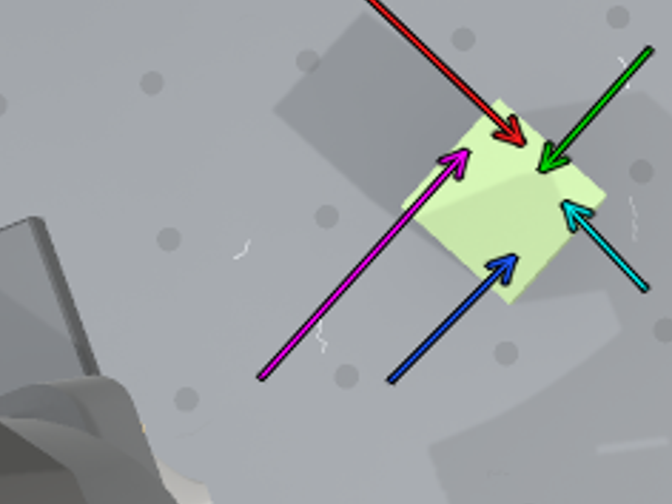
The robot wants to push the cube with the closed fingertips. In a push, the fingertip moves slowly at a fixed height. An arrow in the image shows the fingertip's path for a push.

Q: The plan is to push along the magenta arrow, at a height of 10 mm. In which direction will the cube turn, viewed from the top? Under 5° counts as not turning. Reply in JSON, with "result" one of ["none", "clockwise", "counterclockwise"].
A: {"result": "clockwise"}
